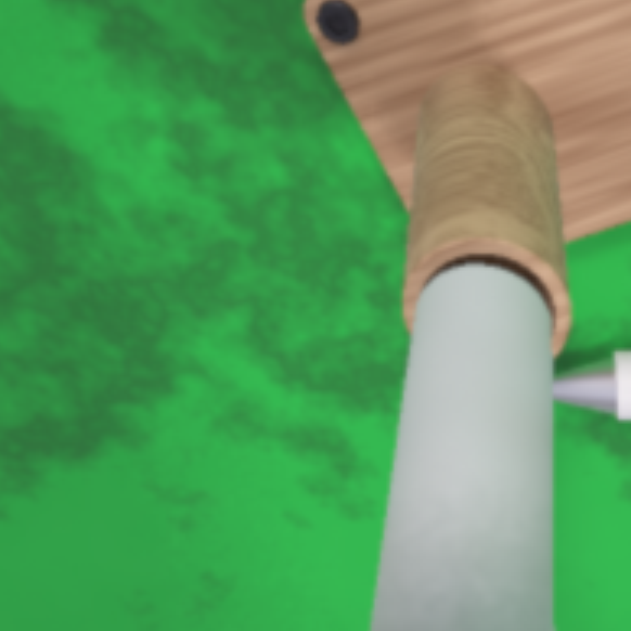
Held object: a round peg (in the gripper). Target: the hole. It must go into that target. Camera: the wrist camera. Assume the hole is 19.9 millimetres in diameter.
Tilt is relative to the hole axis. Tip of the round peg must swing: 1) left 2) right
1

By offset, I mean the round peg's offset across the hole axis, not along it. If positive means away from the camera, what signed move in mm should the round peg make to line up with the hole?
+13.3 mm
